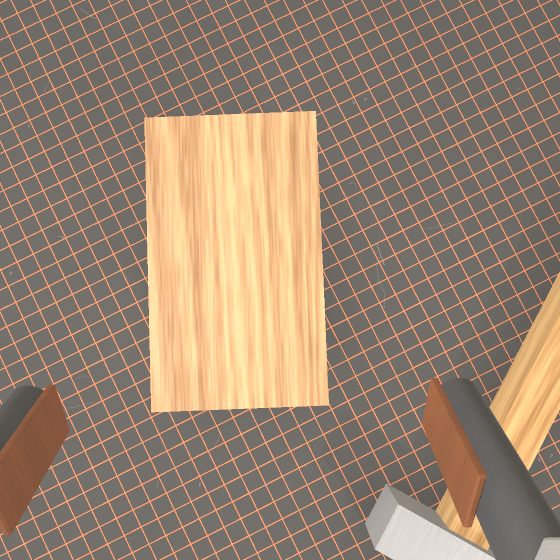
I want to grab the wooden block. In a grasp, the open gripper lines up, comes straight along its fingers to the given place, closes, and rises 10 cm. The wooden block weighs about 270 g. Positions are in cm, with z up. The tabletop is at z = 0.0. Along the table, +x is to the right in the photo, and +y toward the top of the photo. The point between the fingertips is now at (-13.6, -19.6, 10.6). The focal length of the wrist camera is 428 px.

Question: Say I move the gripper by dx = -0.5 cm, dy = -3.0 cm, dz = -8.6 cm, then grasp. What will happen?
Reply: The fingers miss it, and close on air.

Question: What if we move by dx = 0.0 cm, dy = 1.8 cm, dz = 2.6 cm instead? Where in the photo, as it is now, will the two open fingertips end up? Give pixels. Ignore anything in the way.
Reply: (2, 350) and (466, 342)

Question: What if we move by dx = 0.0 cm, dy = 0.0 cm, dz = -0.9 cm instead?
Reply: (79, 399) and (414, 393)

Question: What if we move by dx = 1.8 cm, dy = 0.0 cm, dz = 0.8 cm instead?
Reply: (122, 415) and (512, 408)

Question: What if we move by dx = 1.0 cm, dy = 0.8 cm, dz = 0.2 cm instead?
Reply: (98, 377) and (465, 371)

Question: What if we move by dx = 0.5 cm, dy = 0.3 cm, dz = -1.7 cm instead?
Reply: (108, 383) and (422, 378)

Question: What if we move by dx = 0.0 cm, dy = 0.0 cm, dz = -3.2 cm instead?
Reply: (112, 383) and (393, 379)

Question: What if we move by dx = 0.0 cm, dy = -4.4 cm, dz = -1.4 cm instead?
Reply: (84, 548) and (411, 543)
